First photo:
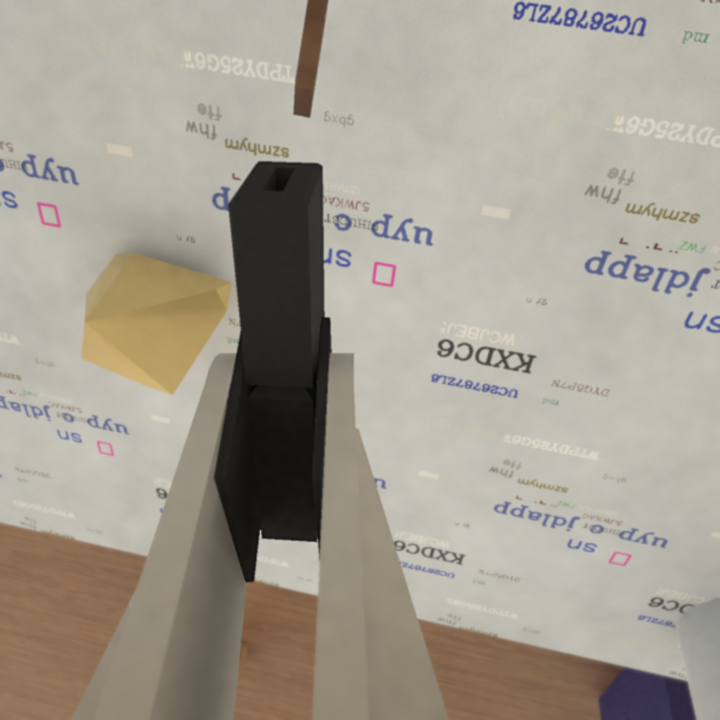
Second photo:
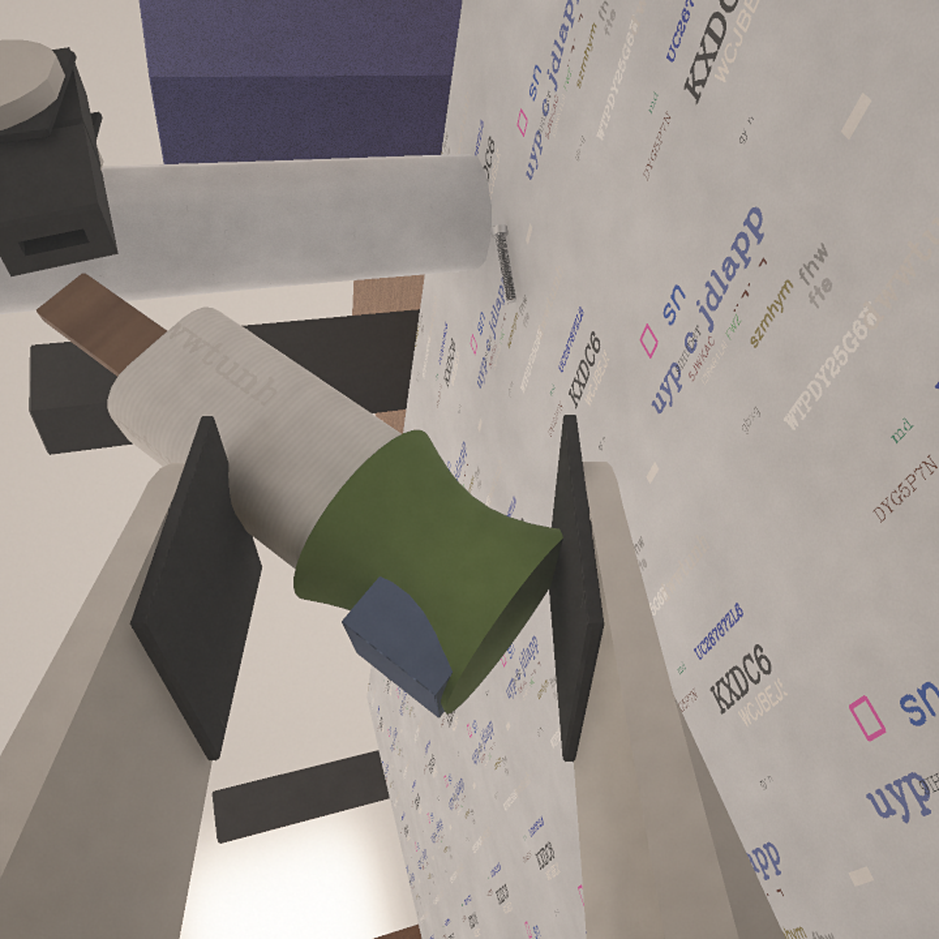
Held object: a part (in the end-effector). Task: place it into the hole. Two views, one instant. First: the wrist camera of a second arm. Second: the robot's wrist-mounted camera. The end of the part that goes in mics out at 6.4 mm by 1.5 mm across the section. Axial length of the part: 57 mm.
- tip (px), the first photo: [302, 103]
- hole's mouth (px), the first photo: [279, 178]
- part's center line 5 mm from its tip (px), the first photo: [312, 40]
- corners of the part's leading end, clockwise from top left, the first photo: [294, 85], [314, 90], [310, 118], [292, 115]
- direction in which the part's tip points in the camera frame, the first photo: [-0.16, 0.99, 0.04]
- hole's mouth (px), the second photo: [54, 242]
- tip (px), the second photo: [62, 295]
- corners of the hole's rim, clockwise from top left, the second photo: [17, 242], [83, 228], [89, 242], [24, 256]
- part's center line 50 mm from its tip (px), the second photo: [443, 571]
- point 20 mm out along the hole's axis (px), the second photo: [68, 364]
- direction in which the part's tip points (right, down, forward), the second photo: [-0.79, -0.53, 0.29]
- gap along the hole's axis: 6.2 mm
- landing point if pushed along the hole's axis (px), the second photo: [58, 261]
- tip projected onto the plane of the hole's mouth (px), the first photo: [305, 181]
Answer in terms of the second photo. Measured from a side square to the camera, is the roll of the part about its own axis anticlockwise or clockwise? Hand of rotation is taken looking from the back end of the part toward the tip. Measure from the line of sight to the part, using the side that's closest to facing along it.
clockwise
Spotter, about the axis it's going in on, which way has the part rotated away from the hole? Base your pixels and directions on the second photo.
Counterclockwise
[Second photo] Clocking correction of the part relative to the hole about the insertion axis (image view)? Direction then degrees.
CW 8 deg
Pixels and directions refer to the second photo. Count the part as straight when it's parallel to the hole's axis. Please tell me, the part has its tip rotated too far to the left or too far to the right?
Too far to the left.
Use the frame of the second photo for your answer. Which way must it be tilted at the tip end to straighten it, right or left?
right
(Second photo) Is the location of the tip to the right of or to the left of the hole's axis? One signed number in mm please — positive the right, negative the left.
+0.2
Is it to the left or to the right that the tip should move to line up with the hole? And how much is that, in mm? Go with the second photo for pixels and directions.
left, 0.2 mm
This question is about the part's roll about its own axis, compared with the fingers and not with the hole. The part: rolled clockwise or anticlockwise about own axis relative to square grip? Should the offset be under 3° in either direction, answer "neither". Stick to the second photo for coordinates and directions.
neither
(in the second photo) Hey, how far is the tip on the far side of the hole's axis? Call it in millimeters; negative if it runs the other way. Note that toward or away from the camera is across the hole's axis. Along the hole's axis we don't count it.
+2.3
